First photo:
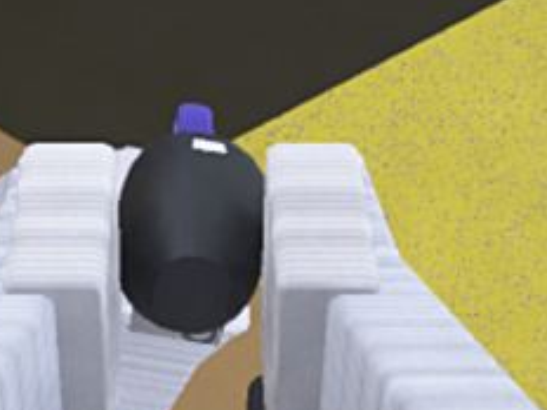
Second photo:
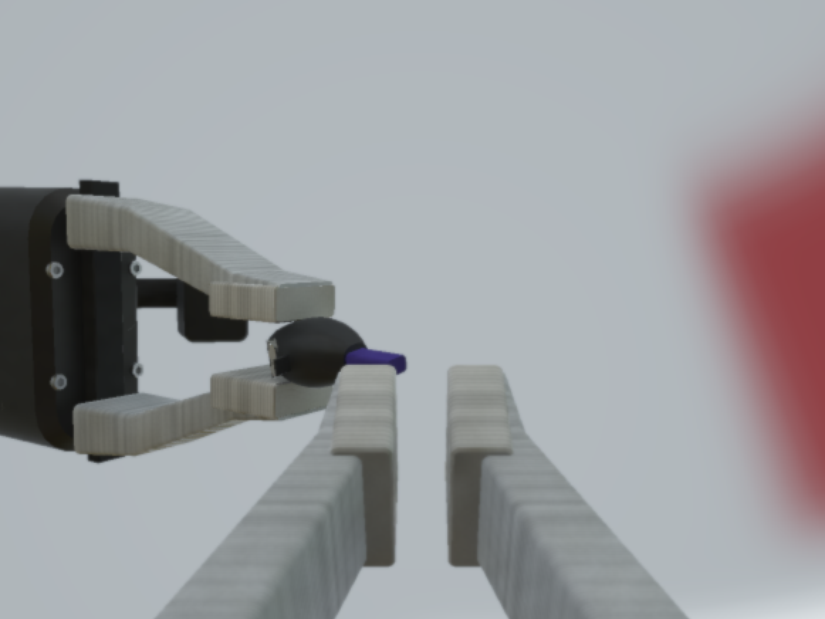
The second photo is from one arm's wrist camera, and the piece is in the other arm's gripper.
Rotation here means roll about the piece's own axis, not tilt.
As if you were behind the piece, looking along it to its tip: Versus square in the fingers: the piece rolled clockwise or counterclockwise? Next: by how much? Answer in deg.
clockwise, 11°

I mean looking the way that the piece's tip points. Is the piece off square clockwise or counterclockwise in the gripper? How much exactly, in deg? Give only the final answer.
clockwise, 11°

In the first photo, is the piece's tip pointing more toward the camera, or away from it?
away

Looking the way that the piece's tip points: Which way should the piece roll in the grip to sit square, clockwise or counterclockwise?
counterclockwise
